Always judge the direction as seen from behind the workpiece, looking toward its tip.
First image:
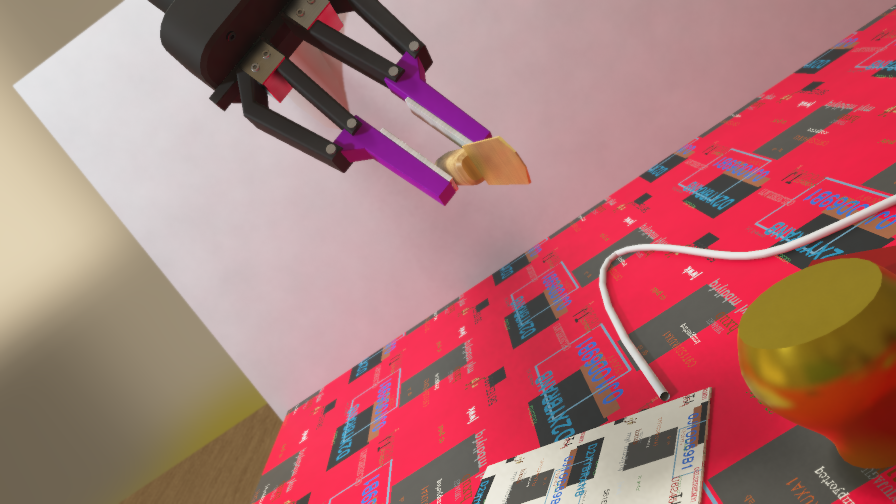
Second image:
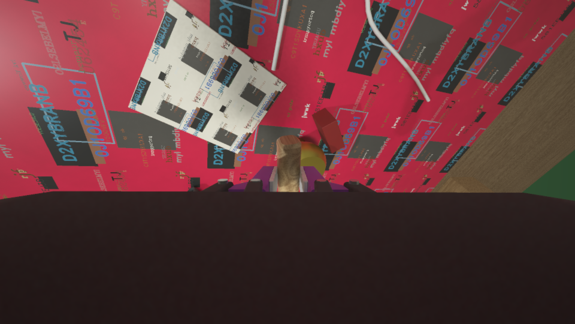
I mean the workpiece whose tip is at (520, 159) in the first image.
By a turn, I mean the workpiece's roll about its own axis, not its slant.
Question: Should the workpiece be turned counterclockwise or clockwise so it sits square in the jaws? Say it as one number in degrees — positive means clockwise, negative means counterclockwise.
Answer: +15
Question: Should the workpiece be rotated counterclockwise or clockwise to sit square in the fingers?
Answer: clockwise
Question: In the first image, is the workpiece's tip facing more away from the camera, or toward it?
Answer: toward
